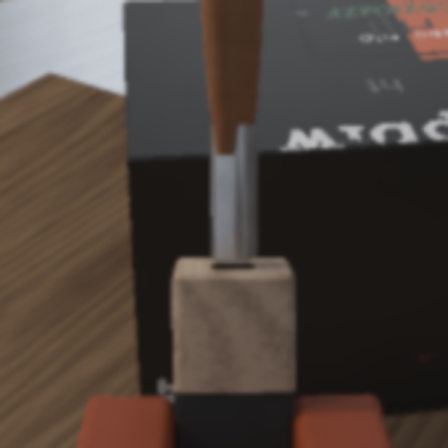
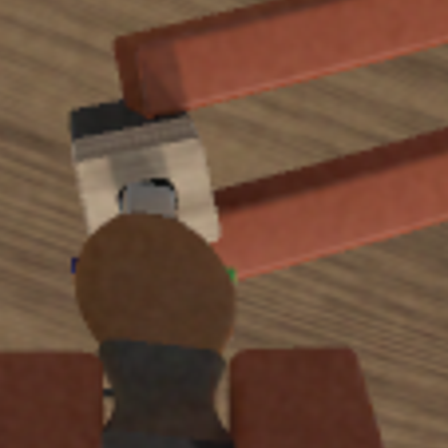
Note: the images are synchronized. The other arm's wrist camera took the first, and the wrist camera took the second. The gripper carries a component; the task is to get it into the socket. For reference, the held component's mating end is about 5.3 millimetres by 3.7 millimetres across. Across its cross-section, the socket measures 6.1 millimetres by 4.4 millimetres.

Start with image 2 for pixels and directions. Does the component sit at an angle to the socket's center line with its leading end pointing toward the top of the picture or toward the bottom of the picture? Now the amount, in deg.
up, 1 degree
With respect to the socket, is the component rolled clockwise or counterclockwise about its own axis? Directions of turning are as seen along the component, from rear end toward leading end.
clockwise
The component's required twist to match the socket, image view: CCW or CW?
CCW
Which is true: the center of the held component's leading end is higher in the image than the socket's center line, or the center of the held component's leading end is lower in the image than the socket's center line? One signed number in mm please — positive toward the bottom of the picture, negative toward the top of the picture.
0
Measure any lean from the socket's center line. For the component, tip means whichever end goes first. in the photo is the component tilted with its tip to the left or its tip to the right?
right
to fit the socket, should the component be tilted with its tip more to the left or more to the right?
left
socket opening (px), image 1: x=233, y=266
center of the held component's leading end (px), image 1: x=234, y=259
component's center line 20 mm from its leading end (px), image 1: x=233, y=64
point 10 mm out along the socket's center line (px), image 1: x=233, y=168
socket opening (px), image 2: x=147, y=201
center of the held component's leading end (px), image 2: x=147, y=201
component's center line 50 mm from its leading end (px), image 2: x=159, y=343
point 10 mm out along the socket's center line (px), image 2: x=153, y=221
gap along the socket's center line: 1 mm
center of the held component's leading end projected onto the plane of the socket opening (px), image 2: x=147, y=199
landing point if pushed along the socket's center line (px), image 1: x=234, y=266
